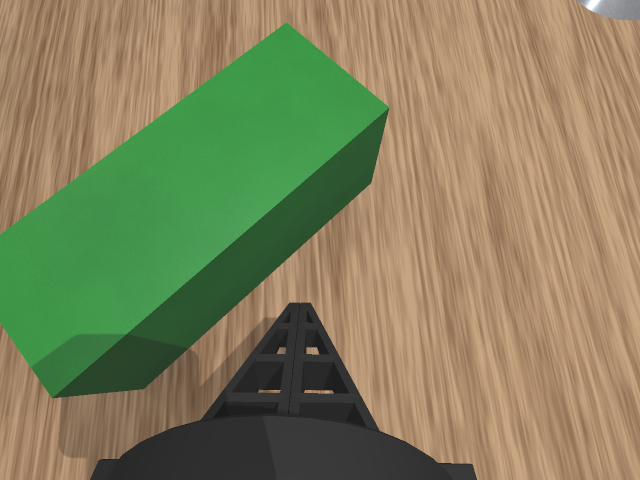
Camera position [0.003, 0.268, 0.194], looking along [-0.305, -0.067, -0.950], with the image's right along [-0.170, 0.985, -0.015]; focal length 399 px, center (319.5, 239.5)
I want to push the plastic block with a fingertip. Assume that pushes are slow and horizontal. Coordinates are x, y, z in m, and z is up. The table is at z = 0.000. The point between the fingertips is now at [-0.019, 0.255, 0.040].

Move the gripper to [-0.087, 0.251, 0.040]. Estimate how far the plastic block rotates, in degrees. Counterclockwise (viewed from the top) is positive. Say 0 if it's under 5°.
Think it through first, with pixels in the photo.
The push goes from [300, 306] to [321, 151].
In the photo, it goes mostly up.
The center of mass is at [211, 214]. Projected to the push's height, it's at [206, 207].
The push's line passes right of the center of mass.
Pushing up, right of the center of mass, turns it counterclockwise.
Answer: 12

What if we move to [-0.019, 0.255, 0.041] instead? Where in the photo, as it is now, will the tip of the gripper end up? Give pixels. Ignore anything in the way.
[300, 306]

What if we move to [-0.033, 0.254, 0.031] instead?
[306, 276]
